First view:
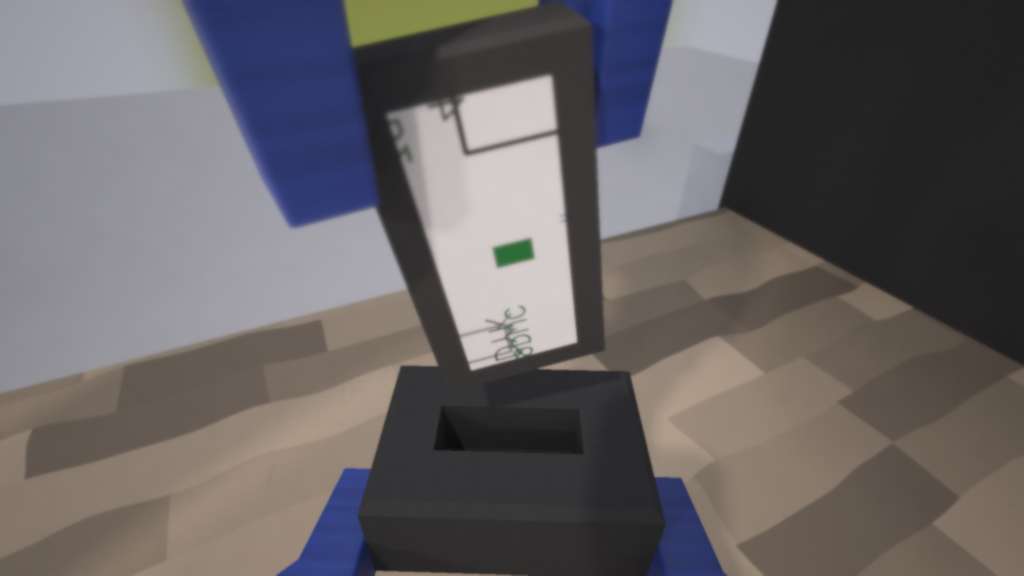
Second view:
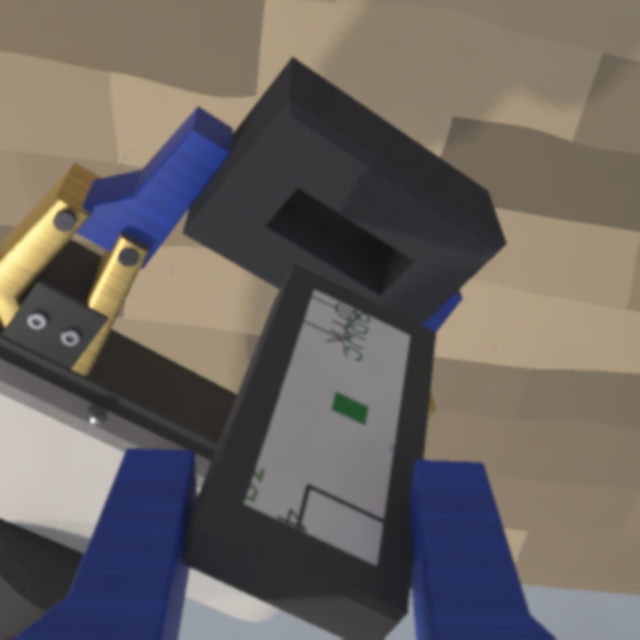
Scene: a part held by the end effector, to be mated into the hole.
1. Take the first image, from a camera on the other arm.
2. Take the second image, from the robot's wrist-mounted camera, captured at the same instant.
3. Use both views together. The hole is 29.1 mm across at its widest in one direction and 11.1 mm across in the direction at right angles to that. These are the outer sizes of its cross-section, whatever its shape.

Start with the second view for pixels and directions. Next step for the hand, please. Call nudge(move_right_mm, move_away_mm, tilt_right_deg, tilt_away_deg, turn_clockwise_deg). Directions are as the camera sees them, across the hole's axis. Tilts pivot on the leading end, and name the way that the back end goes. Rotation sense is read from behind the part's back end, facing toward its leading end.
nudge(-1.9, -0.9, 11, 1, 13)
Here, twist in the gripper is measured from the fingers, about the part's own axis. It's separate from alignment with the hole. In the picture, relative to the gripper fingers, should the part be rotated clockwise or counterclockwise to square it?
It should be rotated counterclockwise.
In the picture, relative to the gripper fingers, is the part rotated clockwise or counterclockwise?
It's rotated clockwise.
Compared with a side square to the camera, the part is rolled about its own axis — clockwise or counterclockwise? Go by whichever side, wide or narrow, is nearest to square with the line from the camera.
clockwise
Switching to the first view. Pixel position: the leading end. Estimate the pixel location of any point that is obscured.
[522, 354]
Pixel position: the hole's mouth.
[509, 428]
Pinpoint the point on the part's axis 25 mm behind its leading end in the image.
[498, 242]
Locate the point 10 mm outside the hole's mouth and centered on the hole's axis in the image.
[509, 395]
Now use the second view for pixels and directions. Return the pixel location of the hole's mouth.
[340, 243]
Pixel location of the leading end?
[354, 313]
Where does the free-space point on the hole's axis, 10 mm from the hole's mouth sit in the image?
[342, 274]
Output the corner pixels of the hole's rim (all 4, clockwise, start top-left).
[297, 187], [415, 261], [380, 296], [264, 226]
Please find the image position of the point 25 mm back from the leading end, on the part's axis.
[329, 417]
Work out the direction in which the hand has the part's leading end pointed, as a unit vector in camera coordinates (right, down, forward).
[0.20, -0.47, 0.86]
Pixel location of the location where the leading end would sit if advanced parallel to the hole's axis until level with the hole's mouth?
[350, 247]
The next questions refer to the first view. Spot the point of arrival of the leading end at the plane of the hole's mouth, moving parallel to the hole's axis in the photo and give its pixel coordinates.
[519, 426]
